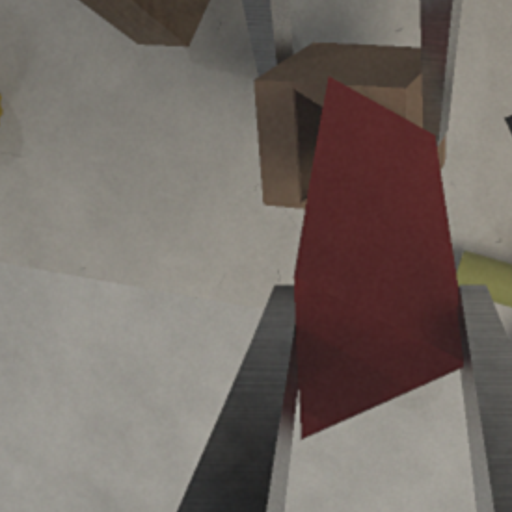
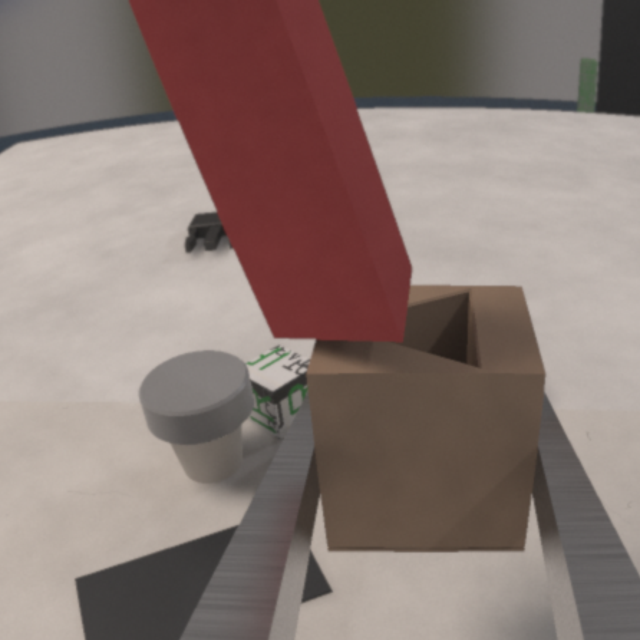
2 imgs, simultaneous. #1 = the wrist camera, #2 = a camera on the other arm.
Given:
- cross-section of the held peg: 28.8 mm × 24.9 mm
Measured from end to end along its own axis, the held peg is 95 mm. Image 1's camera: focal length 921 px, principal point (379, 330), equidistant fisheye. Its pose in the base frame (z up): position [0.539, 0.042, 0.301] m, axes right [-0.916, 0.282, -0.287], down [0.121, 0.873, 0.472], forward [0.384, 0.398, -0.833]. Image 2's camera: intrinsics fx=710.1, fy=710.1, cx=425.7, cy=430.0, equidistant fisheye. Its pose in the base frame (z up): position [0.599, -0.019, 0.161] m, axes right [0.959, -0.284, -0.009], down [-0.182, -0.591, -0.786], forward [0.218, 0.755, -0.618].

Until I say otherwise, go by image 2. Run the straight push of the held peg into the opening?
Not yet. Swing the held peg's rear end 17° right and 2° towards the camera, pivoting on its tip. Move the held peg 11.2 mm right and 6.2 mm away from the camera. Then push it straight in.
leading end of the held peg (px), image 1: (364, 134)
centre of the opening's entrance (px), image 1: (330, 149)
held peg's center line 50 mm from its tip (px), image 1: (360, 226)
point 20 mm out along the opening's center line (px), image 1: (300, 178)
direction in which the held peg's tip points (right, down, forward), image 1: [0.00, -0.54, 0.84]
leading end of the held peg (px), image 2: (361, 313)
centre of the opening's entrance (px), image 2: (426, 324)
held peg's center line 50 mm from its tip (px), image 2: (252, 32)
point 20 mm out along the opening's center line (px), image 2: (426, 219)
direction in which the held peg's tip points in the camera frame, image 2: [0.29, 0.78, 0.55]
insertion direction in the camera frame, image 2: [0.00, 0.81, 0.59]
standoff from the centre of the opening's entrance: 5.5 mm
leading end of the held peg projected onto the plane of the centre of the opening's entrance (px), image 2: (363, 342)
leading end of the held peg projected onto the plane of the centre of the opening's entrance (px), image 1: (371, 127)
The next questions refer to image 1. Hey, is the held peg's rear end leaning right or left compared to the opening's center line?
right
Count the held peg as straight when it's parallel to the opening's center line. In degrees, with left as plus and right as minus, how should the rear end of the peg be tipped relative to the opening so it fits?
+17°
